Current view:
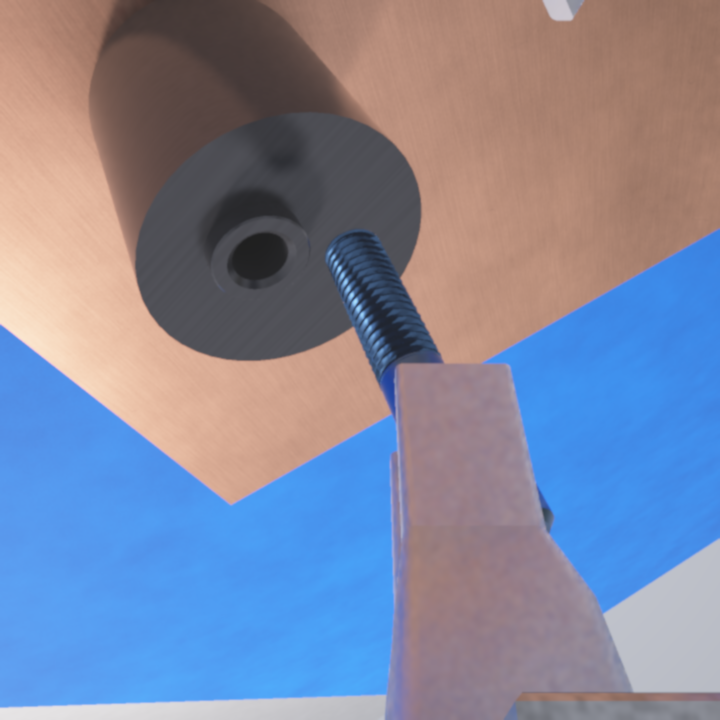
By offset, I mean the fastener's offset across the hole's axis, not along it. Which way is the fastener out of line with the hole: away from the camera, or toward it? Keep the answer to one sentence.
It is out of line toward the camera.

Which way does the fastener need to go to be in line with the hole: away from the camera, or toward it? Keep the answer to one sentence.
It needs to go away from the camera.

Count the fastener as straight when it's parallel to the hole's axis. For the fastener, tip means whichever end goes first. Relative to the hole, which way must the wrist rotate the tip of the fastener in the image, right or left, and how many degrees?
Left, 5.3 degrees

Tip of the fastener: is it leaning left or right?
Right.

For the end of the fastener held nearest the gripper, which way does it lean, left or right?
left

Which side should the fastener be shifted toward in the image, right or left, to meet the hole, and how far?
Left, 17 mm

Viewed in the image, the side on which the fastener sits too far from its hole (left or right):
Right

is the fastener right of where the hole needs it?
yes
